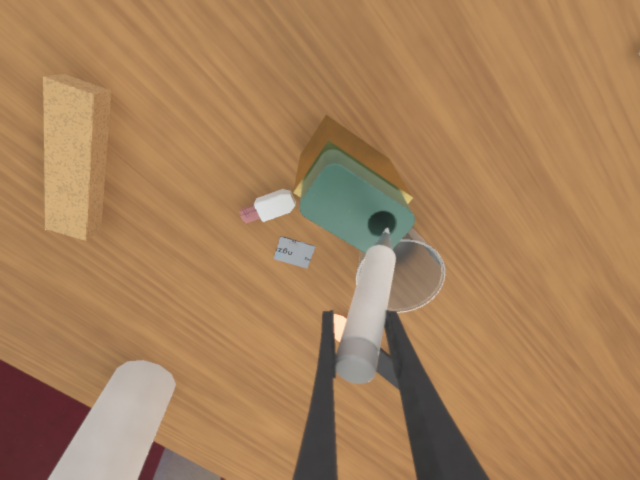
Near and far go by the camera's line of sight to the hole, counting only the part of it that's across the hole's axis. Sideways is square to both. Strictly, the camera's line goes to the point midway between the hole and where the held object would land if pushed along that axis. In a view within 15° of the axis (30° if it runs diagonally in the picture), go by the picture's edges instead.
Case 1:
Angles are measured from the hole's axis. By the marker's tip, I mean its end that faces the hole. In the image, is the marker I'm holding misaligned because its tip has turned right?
Yes

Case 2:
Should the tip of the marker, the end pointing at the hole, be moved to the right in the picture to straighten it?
No

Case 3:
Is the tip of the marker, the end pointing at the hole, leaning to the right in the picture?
Yes

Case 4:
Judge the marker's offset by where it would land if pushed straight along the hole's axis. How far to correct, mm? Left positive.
1.7 mm

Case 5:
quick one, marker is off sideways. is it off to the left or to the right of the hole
to the right

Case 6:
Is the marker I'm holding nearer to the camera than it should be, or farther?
It's farther than it should be.

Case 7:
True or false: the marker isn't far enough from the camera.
False
